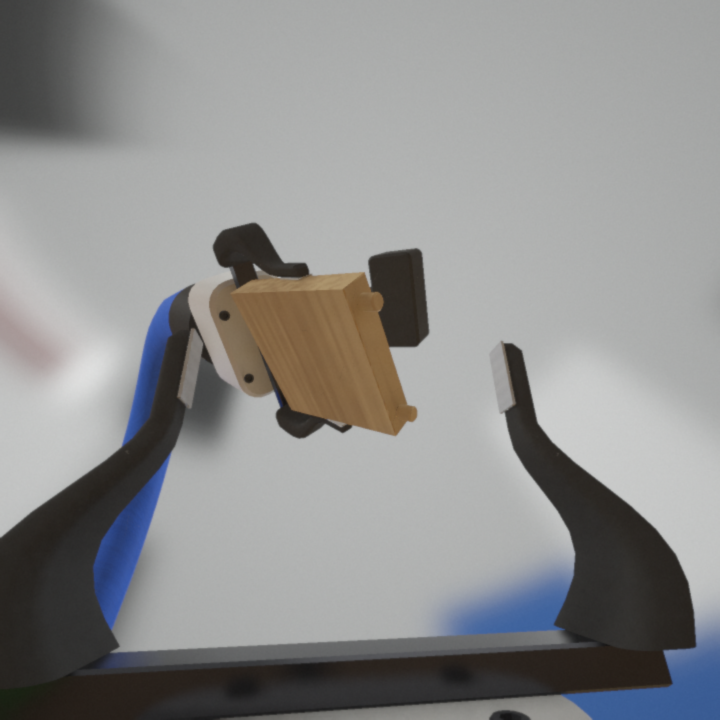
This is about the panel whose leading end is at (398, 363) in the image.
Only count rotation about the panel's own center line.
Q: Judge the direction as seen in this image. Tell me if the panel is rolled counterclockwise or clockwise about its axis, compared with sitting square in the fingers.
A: Counterclockwise

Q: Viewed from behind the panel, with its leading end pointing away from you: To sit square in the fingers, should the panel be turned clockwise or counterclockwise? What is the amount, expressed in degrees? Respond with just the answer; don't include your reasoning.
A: Counterclockwise, 9 degrees

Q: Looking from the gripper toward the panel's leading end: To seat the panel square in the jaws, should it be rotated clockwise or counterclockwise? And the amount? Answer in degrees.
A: Counterclockwise, 9 degrees

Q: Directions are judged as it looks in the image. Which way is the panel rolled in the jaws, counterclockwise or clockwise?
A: Counterclockwise
